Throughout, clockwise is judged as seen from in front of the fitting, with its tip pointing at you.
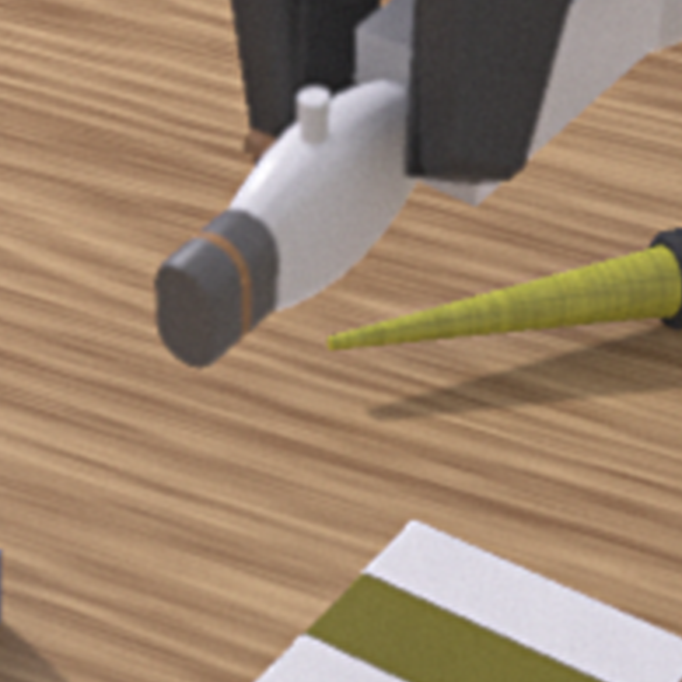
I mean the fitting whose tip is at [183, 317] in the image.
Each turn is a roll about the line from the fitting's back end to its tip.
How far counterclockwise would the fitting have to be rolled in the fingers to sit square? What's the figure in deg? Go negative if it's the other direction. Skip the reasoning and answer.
+28
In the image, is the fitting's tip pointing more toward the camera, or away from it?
Toward
